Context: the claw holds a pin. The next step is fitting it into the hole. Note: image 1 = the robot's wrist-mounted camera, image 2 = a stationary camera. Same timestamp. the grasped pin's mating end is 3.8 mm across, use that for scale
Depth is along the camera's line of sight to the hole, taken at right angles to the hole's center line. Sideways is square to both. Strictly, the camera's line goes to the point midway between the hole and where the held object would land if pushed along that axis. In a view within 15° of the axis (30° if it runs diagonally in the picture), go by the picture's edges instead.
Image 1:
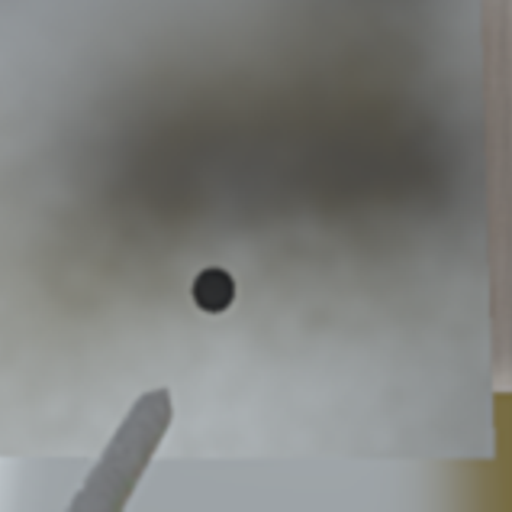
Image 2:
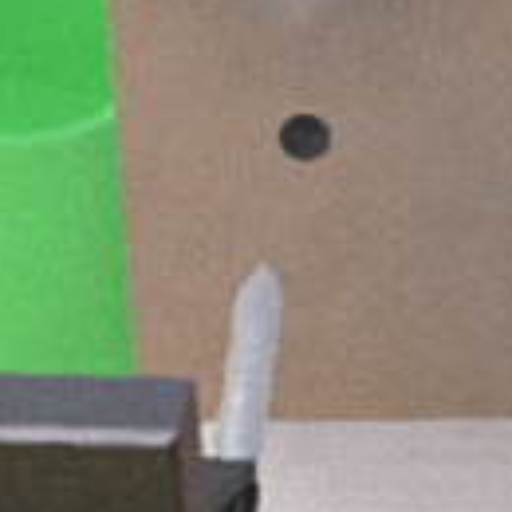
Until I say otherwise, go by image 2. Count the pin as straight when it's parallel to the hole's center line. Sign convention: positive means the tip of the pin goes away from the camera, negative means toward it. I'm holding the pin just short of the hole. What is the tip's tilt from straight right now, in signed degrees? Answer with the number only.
2

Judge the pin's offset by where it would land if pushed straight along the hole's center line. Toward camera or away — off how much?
0.7 mm toward the camera.

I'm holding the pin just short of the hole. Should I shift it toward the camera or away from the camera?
I should shift it away from the camera.

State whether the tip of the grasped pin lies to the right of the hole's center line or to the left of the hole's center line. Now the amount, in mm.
Left, 2.3 mm

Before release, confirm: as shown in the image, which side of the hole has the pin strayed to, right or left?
Left
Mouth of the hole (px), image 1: (213, 290)
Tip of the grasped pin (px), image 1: (165, 390)
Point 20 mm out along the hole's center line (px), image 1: (184, 350)
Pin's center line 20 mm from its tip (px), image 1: (108, 487)
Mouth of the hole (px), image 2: (305, 137)
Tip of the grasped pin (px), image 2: (264, 267)
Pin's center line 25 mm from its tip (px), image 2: (241, 424)
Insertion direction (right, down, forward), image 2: [0.04, -0.38, 0.92]
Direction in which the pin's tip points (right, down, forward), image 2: [0.05, -0.34, 0.94]
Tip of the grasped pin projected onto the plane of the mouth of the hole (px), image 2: (281, 128)
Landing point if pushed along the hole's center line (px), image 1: (205, 310)
